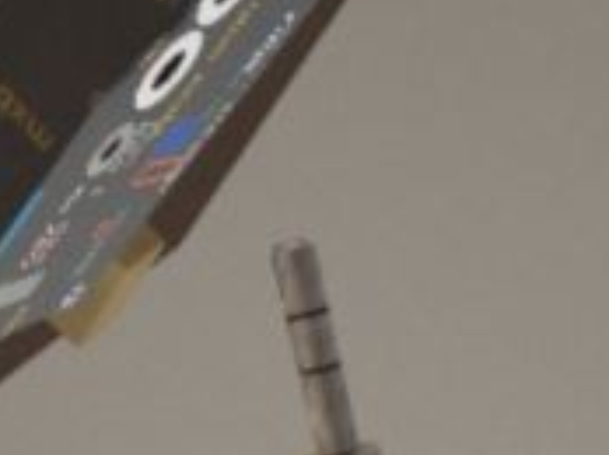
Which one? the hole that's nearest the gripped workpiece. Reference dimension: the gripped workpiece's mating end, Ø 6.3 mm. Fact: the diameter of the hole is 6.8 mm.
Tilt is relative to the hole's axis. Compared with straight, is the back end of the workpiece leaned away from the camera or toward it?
Away from the camera
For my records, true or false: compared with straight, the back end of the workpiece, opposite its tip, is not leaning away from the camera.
False
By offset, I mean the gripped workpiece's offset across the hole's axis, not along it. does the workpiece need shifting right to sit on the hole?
yes
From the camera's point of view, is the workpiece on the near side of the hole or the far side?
The near side.
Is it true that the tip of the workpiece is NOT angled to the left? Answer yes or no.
yes
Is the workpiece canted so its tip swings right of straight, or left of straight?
Right
